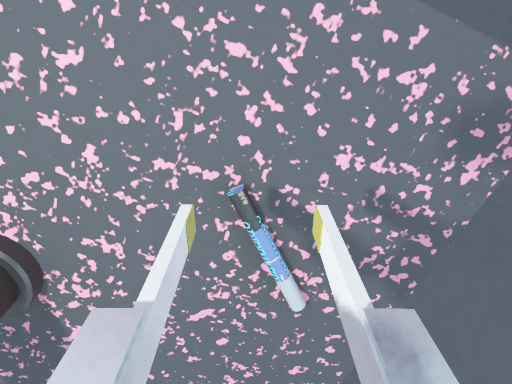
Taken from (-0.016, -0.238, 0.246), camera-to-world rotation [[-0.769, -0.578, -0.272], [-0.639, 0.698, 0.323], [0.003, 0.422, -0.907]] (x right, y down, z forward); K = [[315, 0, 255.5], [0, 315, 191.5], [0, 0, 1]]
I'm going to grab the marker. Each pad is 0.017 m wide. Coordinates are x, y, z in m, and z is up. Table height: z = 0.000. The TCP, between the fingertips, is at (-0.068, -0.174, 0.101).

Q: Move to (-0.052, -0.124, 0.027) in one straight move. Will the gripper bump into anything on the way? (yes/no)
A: no
